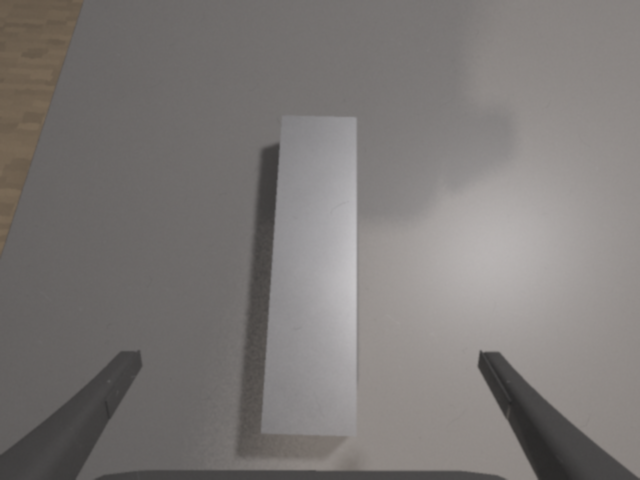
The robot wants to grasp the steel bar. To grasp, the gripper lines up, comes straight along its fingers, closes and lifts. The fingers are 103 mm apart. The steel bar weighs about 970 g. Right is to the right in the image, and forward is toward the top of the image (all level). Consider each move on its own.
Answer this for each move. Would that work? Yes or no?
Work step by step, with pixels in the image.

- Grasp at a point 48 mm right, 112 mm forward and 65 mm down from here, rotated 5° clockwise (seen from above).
Open fingertips: (307, 143) and (504, 158)
Their height above the table: 8 mm
Way in: a finger hits the steel bar at (302, 154).
Answer: No

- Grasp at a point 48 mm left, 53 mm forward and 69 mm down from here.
Open fingertips: (110, 259) and (321, 260)
Their height above the table: 3 mm
Way in: a finger hits the steel bar at (322, 289).
Answer: No

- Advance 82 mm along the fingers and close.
Open fingertips: (204, 257) and (421, 257)
Their height above the table: 10 mm
Way in: clear.
The fingers overlap it by 19 mm from their tips.
Width at the pads: 37 mm
Once gripped, the pads press on it head-on.
Weight: about 970 g
Center of mass: (314, 263)
The pads can hold that.
Answer: Yes
